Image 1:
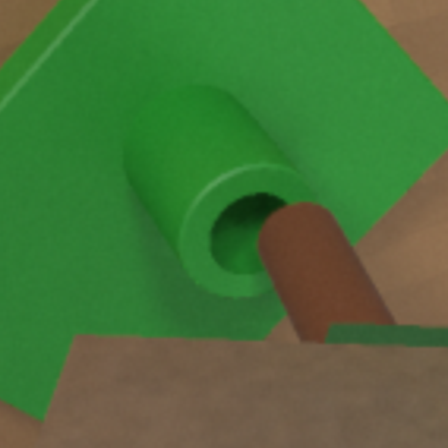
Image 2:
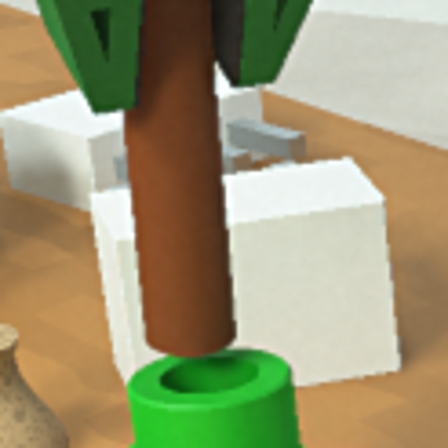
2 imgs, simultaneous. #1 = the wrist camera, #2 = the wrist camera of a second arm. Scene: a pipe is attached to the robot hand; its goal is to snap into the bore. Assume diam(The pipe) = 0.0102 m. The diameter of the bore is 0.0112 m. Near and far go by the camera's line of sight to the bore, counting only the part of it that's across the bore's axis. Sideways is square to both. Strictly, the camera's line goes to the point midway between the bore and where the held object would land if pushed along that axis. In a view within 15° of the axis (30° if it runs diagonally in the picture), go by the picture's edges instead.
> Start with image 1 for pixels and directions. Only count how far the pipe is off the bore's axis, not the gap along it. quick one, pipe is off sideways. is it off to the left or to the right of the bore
to the right
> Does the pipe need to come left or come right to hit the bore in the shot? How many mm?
Left, 4.0 mm
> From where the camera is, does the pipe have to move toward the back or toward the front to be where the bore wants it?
front
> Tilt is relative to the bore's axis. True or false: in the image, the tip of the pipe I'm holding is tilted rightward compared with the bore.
True
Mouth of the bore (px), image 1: (253, 234)
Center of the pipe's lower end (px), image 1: (298, 239)
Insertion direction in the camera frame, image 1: [-0.44, -0.61, 0.66]
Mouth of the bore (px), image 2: (209, 375)
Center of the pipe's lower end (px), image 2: (190, 336)
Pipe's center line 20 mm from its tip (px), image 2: (175, 168)
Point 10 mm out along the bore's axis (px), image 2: (197, 289)
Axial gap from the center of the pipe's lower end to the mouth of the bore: 3.2 mm
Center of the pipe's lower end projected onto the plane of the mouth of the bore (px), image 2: (194, 363)
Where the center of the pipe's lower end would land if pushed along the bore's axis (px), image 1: (288, 226)
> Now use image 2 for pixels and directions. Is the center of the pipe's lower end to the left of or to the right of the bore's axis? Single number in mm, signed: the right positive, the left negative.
-1.4
